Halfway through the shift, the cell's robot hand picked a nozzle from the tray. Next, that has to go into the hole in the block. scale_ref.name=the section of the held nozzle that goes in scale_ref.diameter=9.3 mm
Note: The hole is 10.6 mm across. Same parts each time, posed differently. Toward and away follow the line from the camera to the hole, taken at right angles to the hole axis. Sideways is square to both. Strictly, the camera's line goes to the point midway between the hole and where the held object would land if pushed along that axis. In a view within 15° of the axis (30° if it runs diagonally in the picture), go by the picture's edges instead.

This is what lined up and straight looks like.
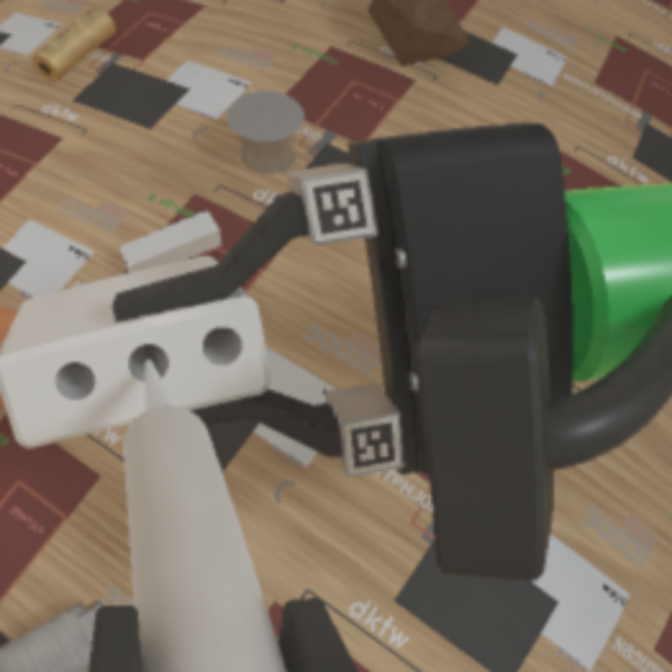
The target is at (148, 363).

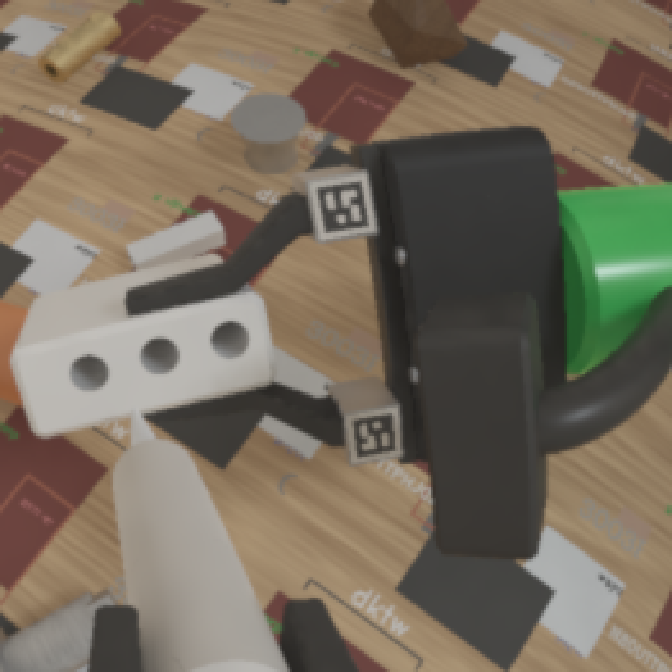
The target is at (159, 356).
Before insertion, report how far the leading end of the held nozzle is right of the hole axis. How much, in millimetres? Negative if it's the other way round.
-9.4
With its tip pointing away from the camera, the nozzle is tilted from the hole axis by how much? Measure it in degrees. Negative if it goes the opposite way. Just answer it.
6.0
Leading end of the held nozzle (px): (134, 411)

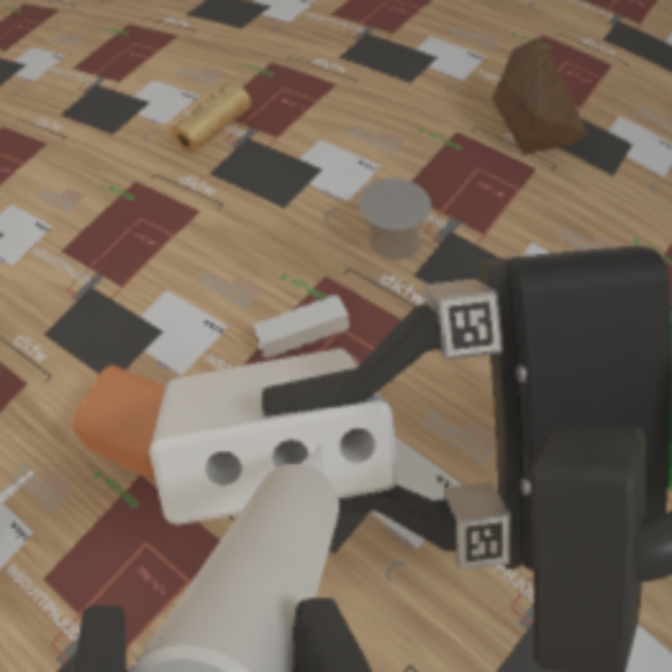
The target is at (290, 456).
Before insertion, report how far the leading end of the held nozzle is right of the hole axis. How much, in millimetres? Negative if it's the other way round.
9.3
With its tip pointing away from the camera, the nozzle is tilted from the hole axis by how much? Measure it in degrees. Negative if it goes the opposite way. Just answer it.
10.7
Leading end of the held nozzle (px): (322, 445)

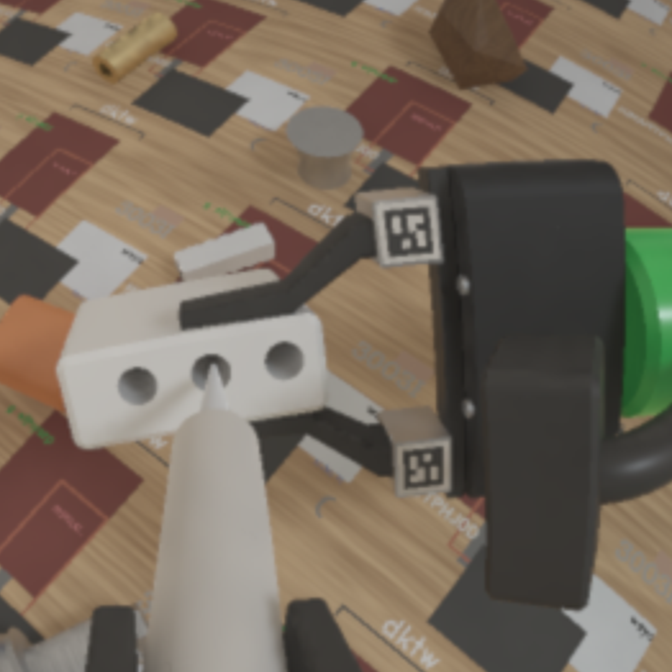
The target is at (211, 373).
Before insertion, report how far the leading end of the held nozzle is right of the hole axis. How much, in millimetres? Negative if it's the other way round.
1.0
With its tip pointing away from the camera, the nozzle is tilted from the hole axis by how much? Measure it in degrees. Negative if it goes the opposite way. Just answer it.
1.7
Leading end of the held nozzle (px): (213, 368)

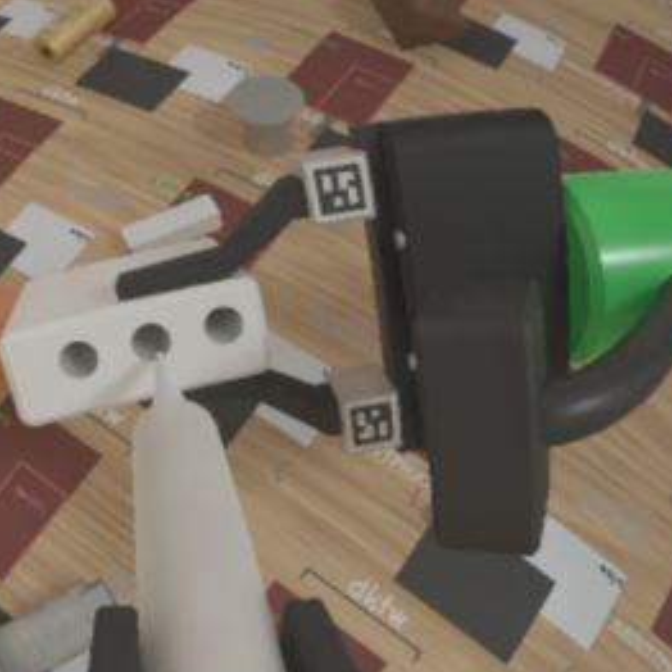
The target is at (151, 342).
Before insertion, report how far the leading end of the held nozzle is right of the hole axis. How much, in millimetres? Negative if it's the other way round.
1.4
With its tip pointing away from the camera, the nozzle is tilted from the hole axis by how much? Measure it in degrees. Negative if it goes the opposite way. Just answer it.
0.5
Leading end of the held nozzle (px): (160, 355)

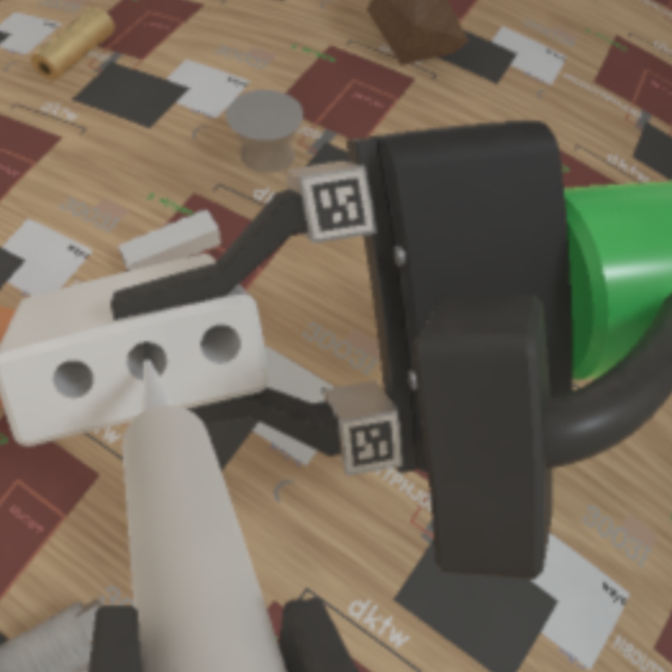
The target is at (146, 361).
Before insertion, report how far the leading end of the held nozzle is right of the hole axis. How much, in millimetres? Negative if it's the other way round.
0.1
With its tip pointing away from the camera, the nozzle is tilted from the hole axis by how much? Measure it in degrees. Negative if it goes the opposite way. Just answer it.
-0.1
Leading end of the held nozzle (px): (147, 363)
